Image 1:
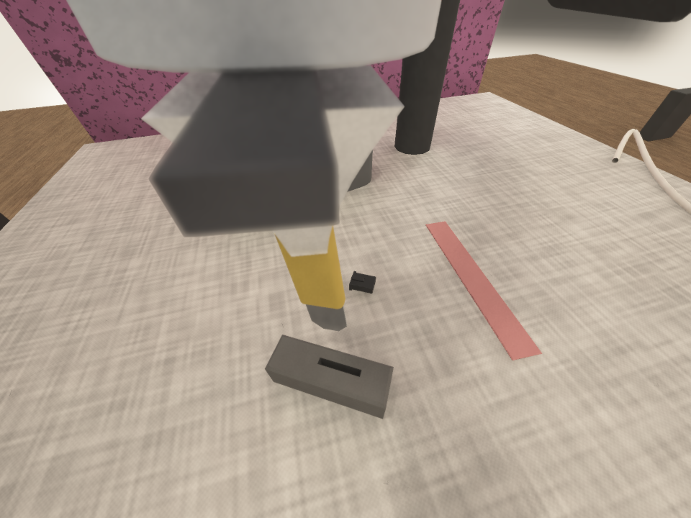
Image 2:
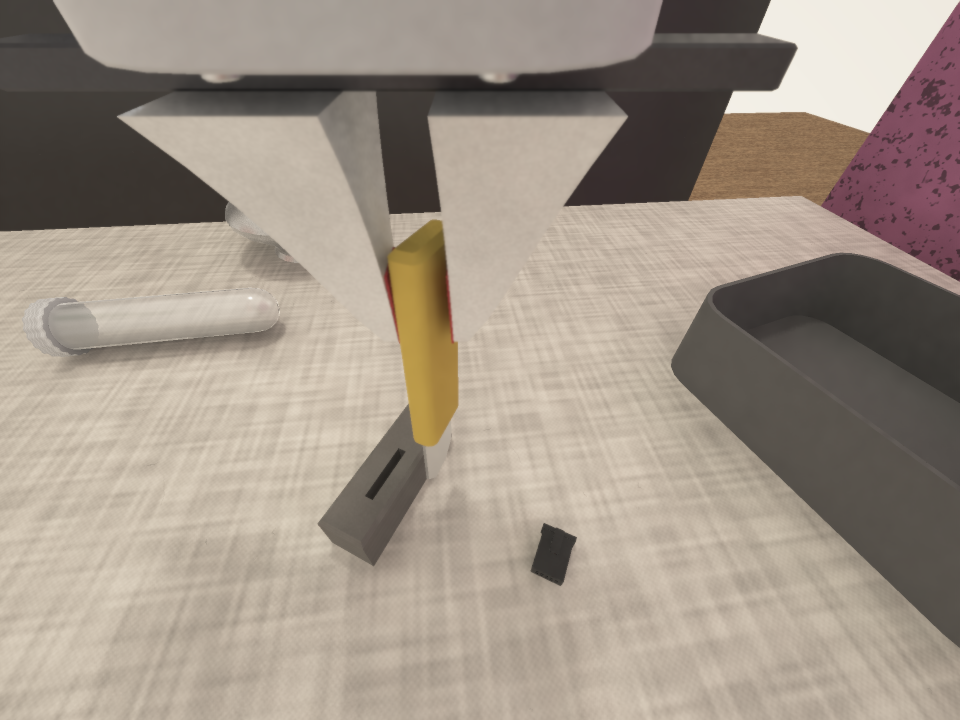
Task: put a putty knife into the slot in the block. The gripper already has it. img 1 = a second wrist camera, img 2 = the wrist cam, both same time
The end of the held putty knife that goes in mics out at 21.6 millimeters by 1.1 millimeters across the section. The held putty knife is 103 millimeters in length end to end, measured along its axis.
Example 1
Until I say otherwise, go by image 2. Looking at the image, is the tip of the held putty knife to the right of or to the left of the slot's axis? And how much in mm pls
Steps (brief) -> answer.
Leading end at (440, 467), slot at (386, 472)
Gap along the axis ≈ 0.5 mm
Pushed straight in, it lands at (440, 467)
Its miss has a component of 53.9 px to the right
Scale that way ≈ 2.42 px/mm
Offset = 53.9 / 2.42 = 22.3 mm
=> Right, 22.3 mm
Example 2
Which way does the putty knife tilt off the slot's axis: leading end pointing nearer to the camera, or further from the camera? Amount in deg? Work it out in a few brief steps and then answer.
If it were straight, the putty knife would be seen about 28° from end-on
It's seen about 32° from end-on
Its upper end leans 32 - 28 = 4° further from the camera, so its leading end points nearer to the camera
=> Nearer, 4 deg
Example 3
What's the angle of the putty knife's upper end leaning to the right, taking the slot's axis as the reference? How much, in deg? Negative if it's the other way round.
2
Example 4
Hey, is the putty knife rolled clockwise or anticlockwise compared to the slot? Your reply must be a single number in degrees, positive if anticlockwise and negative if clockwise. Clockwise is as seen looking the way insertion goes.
4
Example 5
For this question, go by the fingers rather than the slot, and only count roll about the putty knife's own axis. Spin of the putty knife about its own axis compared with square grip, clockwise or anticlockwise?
Clockwise
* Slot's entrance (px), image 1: (339, 366)
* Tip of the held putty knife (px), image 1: (331, 329)
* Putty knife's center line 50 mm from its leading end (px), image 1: (316, 276)
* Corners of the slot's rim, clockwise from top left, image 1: (319, 357), (361, 369), (359, 377), (317, 363)
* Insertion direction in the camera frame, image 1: [0.03, 0.68, 0.73]
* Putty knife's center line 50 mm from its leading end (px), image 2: (434, 386)
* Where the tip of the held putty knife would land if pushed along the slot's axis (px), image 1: (331, 329)
